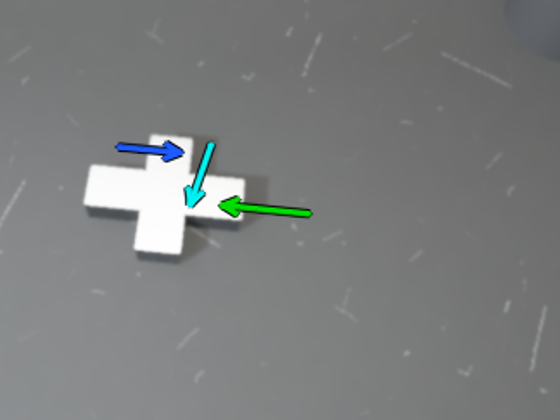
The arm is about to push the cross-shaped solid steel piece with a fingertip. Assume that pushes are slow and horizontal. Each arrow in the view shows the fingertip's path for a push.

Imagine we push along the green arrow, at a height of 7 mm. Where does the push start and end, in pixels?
From (308, 213) to (223, 205)

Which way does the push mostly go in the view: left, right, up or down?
left

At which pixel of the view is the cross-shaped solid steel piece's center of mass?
(165, 198)

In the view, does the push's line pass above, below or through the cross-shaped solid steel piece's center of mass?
Through it

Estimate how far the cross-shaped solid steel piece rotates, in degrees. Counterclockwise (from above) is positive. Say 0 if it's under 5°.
0
